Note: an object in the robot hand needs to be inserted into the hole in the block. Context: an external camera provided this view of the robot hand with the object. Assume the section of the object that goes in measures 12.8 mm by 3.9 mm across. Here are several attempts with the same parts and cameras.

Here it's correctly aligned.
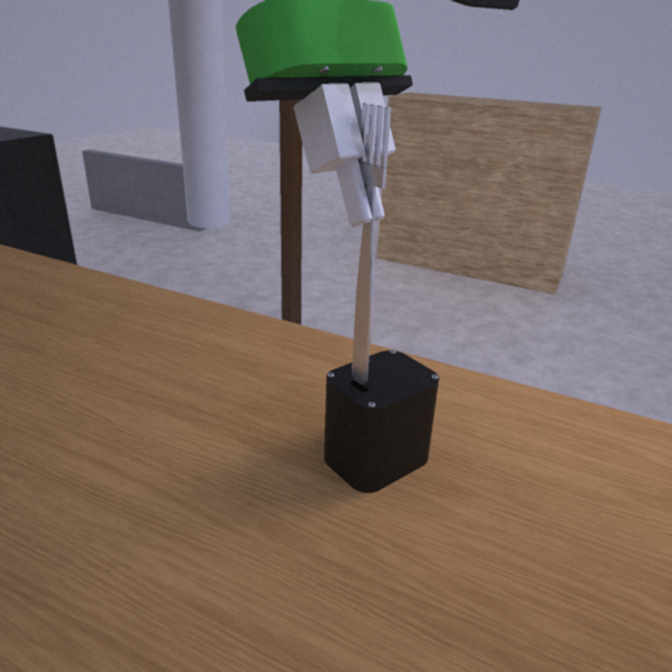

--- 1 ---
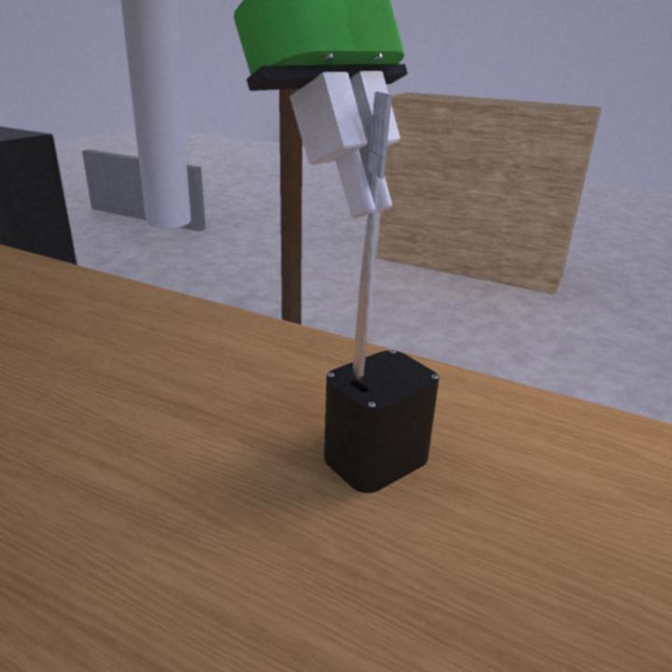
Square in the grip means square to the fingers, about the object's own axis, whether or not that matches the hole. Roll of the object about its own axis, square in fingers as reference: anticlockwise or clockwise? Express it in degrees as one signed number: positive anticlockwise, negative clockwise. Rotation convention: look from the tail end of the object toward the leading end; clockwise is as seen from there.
-28

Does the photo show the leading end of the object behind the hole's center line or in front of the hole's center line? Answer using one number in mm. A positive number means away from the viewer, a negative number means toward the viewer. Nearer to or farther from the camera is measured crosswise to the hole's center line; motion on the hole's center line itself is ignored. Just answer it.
-3.2

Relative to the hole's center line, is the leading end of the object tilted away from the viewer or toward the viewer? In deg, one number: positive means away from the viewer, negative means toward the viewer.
-1

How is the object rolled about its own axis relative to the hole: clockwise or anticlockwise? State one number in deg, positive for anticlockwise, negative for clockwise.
-22
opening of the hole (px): [358, 386]
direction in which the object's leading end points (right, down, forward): [-0.06, 0.89, 0.44]

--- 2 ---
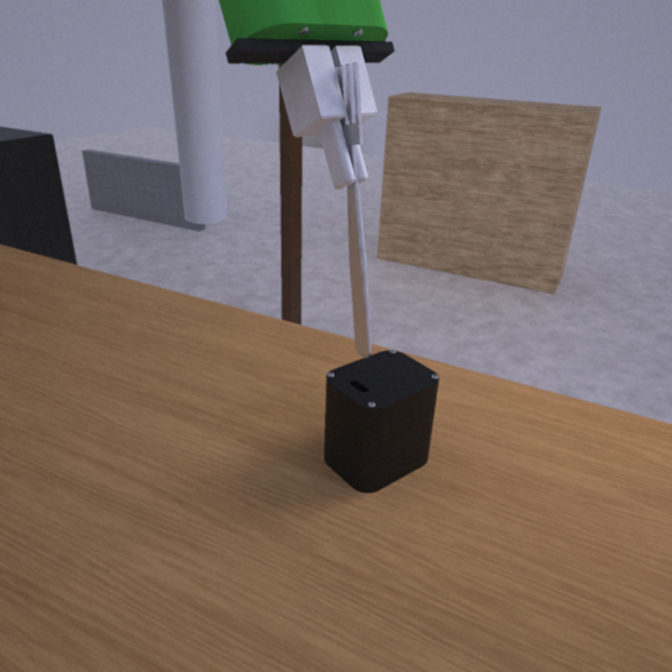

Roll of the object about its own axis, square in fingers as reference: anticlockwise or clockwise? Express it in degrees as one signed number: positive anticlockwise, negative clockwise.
0

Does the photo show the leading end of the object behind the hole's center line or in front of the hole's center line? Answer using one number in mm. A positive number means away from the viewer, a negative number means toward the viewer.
-1.3

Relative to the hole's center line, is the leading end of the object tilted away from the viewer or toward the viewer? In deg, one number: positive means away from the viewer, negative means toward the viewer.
-8

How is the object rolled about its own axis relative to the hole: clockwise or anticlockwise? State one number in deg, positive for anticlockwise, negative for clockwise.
0
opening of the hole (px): [358, 386]
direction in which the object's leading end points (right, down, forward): [0.08, 0.94, 0.33]

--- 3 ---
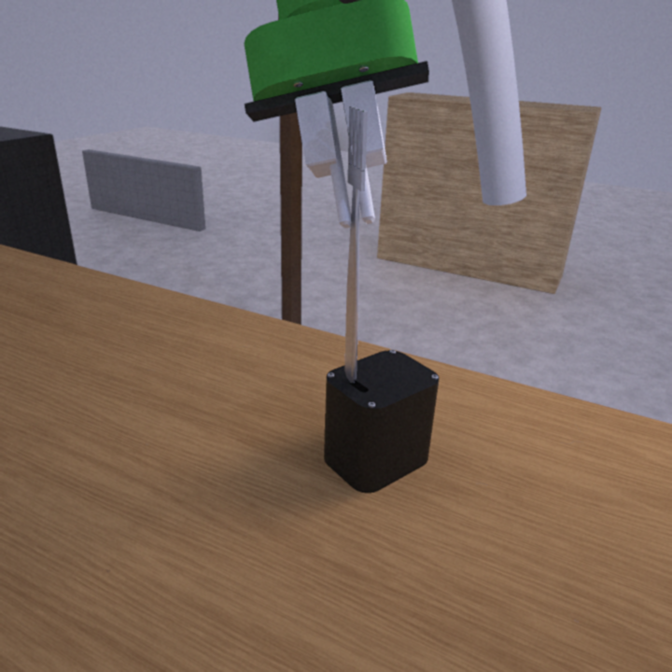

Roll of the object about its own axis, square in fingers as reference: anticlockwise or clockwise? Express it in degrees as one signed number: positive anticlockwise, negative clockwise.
24

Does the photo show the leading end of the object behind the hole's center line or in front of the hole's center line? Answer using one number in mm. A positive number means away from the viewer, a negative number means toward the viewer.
5.0

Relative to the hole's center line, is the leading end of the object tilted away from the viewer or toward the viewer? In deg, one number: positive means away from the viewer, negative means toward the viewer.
1

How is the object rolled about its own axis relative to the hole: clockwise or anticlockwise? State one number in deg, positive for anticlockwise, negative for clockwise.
-17
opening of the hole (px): [358, 386]
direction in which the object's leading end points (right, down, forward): [-0.01, 0.88, 0.47]

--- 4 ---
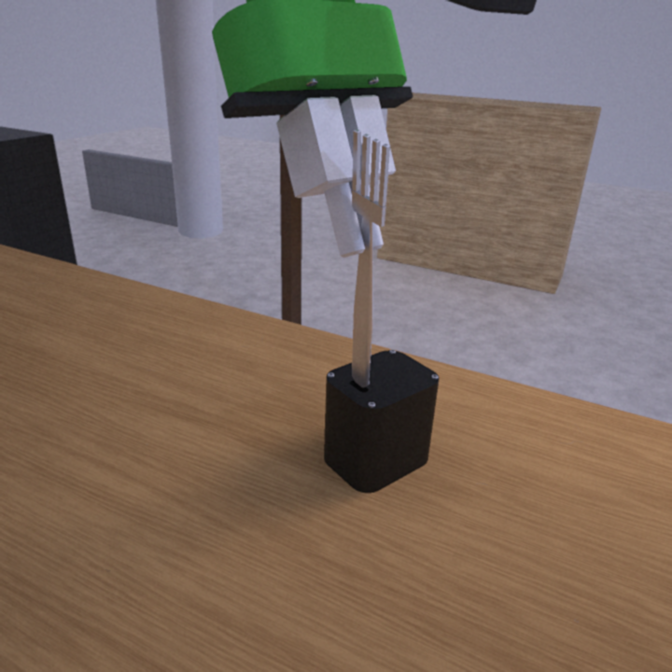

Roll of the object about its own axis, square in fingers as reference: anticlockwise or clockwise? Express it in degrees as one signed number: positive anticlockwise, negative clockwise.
7

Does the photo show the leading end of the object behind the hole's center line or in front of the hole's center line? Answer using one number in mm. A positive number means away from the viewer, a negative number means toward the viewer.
-5.6

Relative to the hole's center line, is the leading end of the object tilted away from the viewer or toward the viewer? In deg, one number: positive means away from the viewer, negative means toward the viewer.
19

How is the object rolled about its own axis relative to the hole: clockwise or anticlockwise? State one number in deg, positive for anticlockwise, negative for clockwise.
5
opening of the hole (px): [358, 386]
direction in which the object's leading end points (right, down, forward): [0.01, 0.69, 0.72]

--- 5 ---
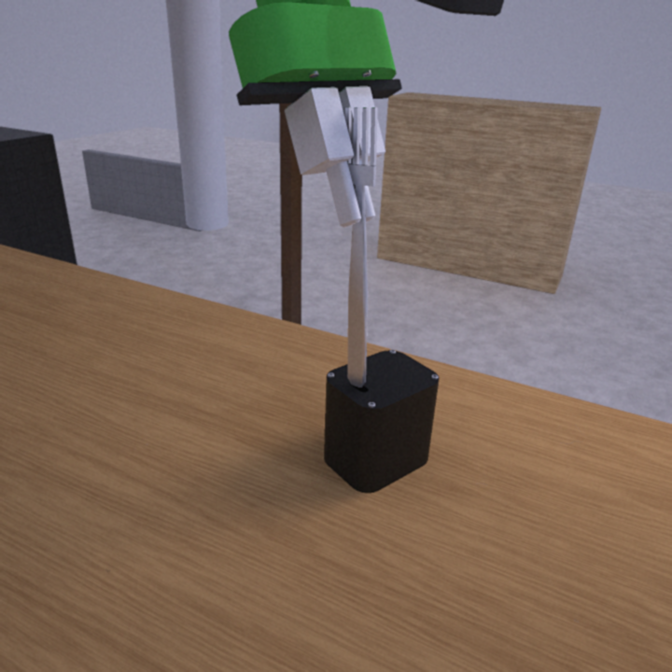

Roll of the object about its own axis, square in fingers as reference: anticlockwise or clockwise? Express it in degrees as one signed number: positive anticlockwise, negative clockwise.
14

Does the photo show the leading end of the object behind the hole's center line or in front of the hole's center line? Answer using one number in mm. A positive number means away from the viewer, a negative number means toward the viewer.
-1.3

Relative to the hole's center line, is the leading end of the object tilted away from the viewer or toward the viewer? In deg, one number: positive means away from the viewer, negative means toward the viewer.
-5

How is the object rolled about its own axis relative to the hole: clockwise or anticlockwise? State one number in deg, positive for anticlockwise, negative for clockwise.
14
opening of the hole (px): [358, 386]
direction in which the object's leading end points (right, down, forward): [0.00, 0.93, 0.38]

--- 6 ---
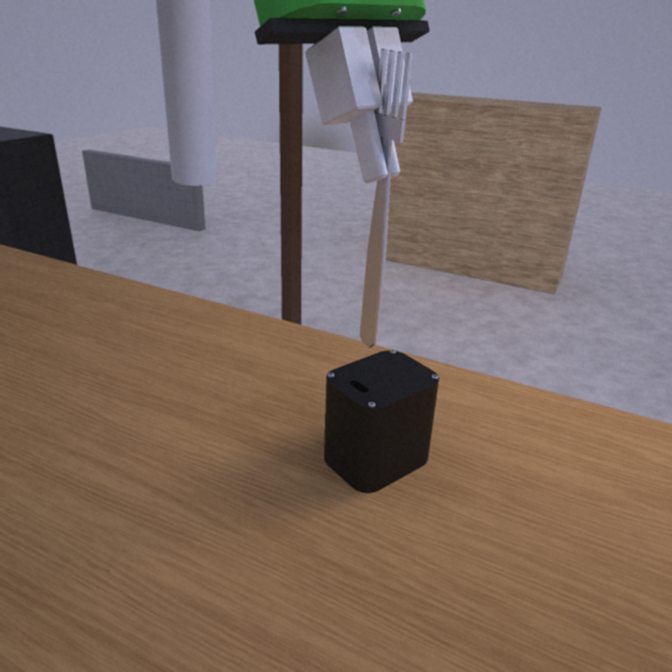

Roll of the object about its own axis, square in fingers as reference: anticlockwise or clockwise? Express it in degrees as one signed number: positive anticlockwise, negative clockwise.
0

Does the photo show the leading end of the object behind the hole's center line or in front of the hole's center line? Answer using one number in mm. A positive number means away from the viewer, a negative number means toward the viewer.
3.2

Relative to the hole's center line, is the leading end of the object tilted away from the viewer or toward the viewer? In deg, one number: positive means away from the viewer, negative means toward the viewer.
4

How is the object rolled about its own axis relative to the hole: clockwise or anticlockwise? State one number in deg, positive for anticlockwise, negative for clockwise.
2
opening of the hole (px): [358, 386]
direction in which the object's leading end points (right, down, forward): [-0.05, 0.86, 0.52]

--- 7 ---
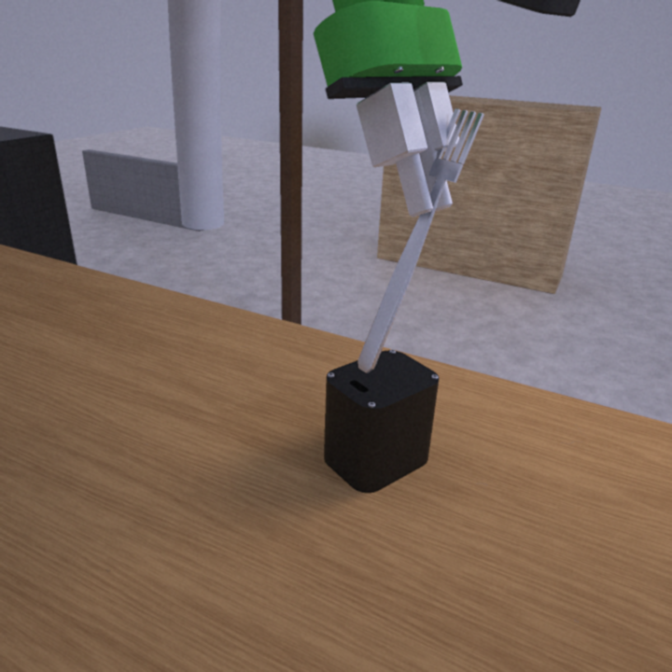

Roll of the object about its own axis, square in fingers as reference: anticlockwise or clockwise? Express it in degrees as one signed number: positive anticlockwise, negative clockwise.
-3

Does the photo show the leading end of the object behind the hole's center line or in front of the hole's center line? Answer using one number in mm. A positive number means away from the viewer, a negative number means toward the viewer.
-0.7

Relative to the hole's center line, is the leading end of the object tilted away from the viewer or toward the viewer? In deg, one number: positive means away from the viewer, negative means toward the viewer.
-17

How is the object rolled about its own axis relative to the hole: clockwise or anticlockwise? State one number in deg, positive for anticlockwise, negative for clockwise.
3
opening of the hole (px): [358, 386]
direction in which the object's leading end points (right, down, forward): [-0.36, 0.91, 0.19]
